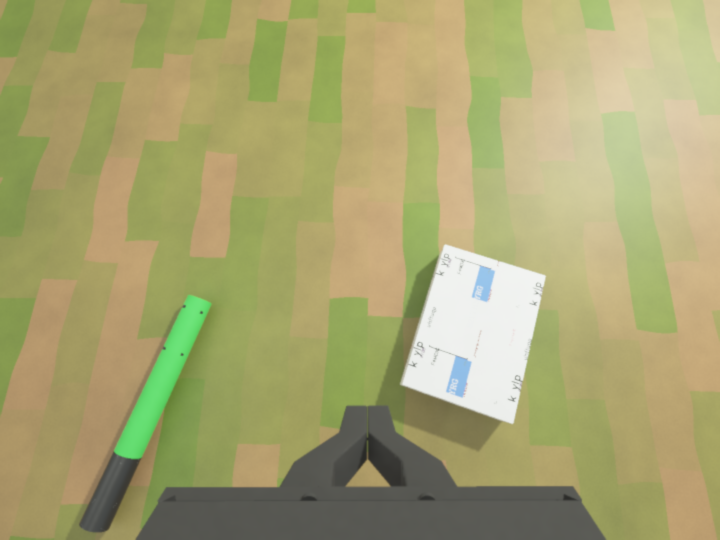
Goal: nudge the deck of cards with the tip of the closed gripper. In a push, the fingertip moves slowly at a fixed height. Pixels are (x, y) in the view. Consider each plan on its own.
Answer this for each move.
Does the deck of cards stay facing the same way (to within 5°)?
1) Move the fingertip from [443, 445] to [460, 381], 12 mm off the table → Yes.
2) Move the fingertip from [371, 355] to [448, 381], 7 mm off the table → No.
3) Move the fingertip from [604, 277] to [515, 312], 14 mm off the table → No.
